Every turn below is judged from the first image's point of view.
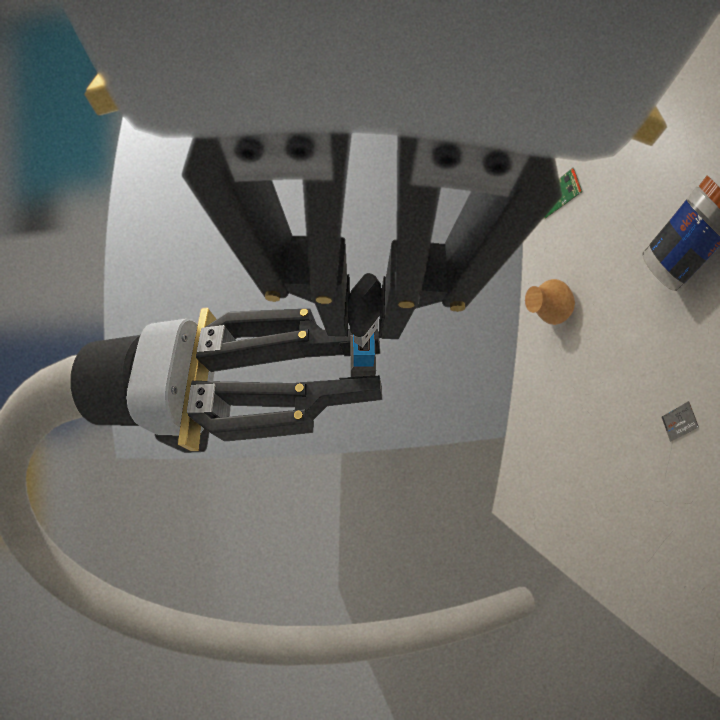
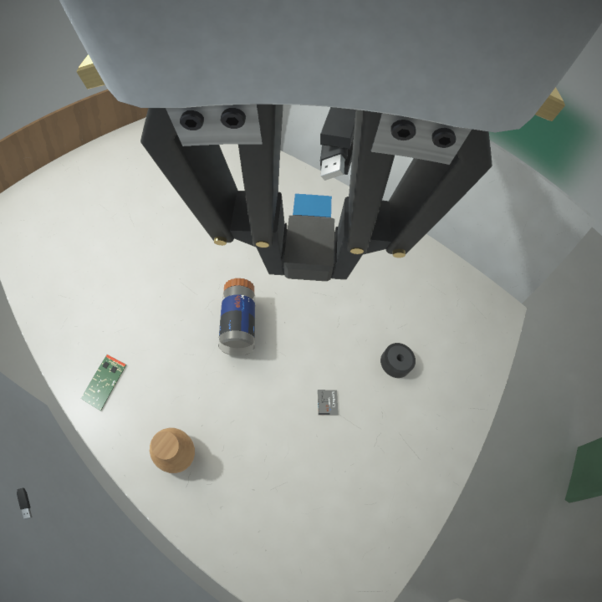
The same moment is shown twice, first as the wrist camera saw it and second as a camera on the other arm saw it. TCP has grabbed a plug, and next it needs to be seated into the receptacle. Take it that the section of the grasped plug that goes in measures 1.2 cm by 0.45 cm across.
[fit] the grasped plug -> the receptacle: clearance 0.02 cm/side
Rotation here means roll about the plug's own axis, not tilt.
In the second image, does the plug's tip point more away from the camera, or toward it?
toward
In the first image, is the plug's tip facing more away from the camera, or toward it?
away
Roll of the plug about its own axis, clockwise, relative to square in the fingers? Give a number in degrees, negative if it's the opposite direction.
32
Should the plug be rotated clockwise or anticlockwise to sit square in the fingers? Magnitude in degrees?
anticlockwise, 32 degrees
